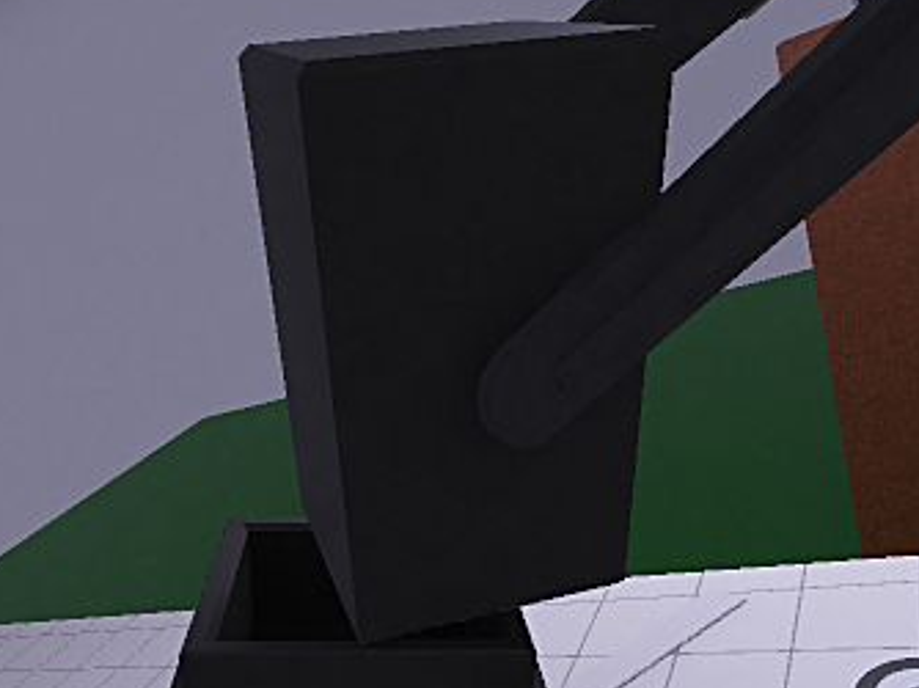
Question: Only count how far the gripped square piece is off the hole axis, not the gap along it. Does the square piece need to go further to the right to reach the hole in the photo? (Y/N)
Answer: N
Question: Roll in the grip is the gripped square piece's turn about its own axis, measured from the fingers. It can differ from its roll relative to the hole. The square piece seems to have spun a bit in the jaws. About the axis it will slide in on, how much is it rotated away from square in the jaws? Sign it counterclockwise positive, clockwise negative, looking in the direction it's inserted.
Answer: -14.8°
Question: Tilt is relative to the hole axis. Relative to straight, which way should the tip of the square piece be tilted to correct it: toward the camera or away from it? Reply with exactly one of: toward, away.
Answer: toward
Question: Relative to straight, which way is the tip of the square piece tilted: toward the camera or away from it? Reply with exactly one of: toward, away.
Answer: away
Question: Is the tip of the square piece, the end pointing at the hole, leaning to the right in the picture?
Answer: Yes
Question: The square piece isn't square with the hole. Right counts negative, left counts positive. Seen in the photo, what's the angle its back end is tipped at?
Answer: 4.4°
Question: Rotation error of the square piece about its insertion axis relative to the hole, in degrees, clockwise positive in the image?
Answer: -14.1
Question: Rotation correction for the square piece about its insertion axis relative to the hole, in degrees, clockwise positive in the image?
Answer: +14.1
